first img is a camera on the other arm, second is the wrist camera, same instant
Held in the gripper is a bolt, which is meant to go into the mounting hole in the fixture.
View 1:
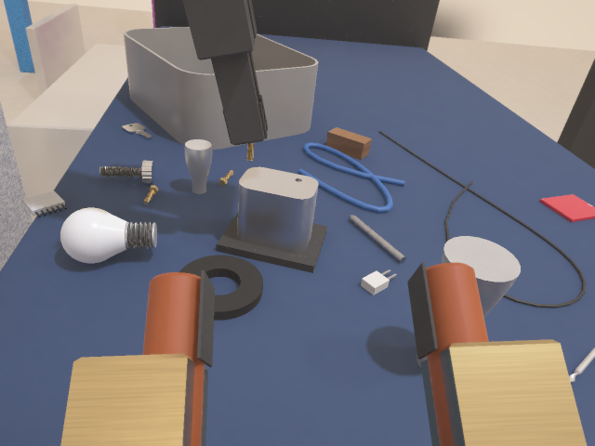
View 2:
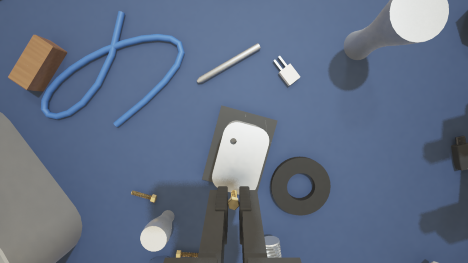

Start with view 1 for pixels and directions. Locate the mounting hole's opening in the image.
(298, 180)
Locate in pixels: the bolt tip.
(249, 159)
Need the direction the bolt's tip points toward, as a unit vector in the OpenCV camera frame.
[-0.12, 0.83, 0.55]
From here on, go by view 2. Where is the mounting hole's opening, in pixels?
(233, 141)
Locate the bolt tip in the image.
(234, 192)
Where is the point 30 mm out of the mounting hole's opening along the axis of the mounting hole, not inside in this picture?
(232, 147)
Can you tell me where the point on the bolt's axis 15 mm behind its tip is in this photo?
(233, 200)
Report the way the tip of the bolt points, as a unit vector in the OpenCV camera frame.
[0.01, -0.06, 1.00]
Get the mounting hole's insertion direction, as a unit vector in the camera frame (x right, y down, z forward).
[0.00, -0.08, 1.00]
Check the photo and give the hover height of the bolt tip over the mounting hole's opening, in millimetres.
12.2
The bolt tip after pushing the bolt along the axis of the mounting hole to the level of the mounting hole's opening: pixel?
(234, 187)
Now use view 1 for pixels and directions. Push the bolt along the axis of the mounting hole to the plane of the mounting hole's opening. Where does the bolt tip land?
(249, 176)
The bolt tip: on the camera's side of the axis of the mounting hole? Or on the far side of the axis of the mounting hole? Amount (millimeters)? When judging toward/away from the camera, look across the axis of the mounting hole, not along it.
1.4 mm to the camera's side
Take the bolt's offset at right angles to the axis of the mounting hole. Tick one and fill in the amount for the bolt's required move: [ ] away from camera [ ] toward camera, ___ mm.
Away from camera, 1.4 mm
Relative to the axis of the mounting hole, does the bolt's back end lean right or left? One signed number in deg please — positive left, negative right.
-1.0
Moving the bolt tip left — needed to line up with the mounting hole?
no
